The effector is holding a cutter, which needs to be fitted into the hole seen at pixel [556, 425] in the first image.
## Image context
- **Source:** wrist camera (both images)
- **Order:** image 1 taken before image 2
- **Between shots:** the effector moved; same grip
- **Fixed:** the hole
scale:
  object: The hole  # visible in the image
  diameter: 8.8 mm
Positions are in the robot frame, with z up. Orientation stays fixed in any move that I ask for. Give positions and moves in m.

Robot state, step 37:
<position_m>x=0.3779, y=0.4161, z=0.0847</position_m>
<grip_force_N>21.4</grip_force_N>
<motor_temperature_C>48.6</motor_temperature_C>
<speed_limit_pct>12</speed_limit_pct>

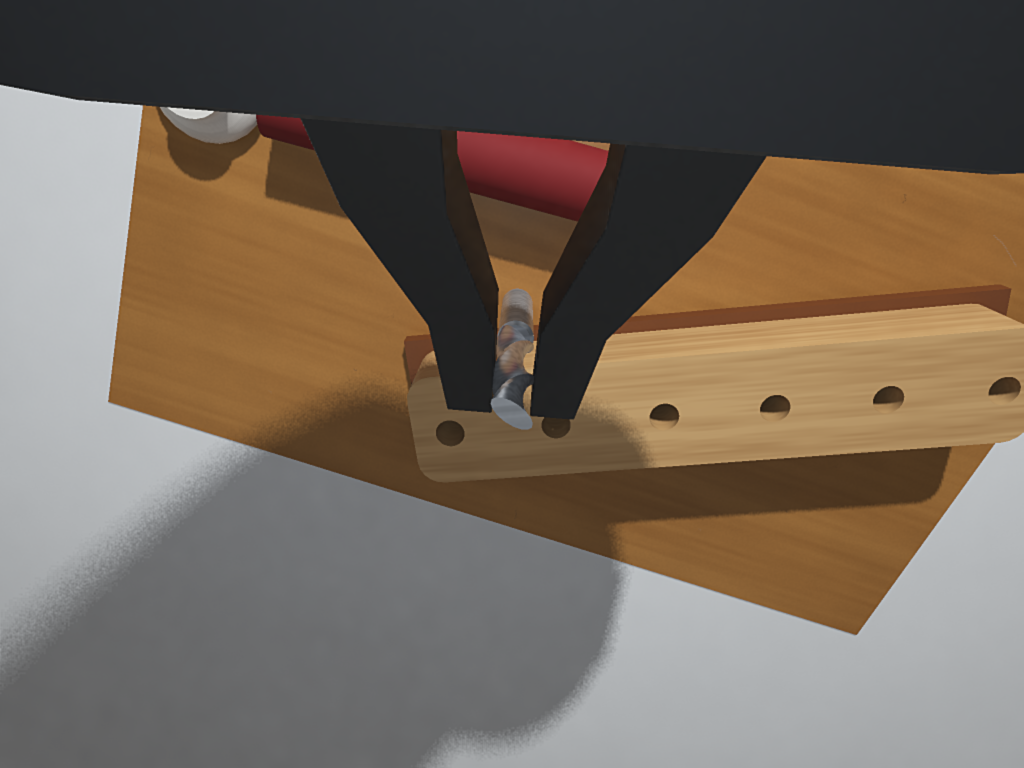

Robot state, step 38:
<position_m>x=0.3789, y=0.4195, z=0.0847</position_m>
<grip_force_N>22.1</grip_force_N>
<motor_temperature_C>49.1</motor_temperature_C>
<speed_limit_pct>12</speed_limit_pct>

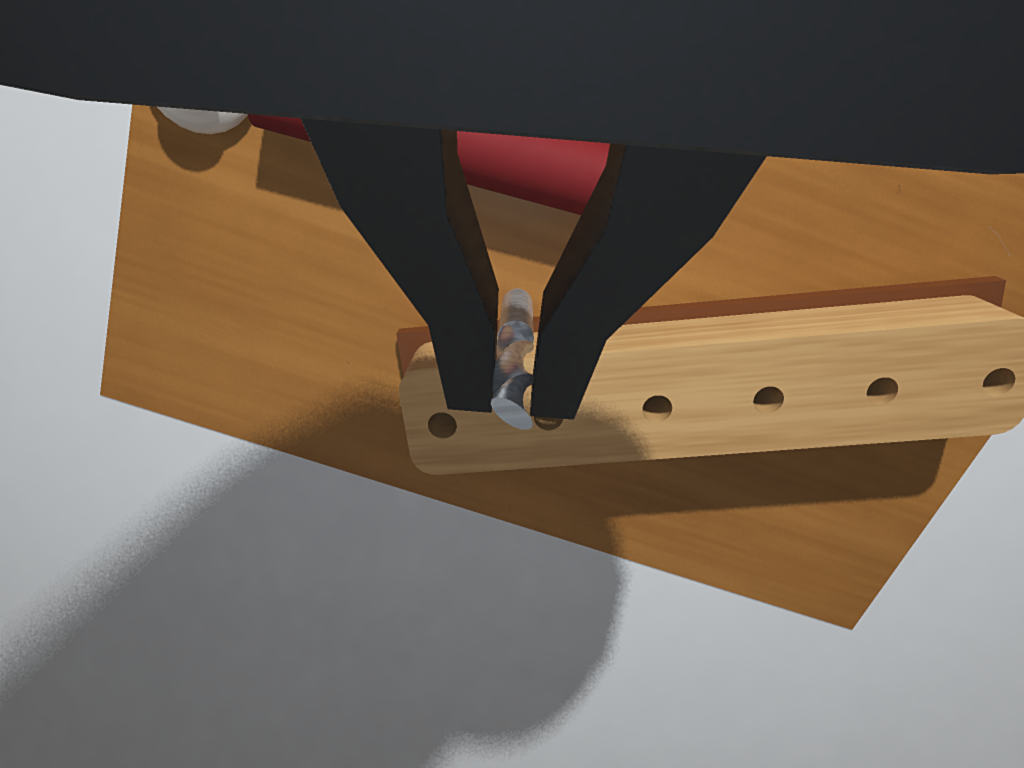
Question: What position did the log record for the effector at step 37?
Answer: x=0.3779, y=0.4161, z=0.0847

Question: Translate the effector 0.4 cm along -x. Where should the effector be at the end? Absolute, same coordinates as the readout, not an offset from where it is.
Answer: x=0.3749, y=0.4195, z=0.0847
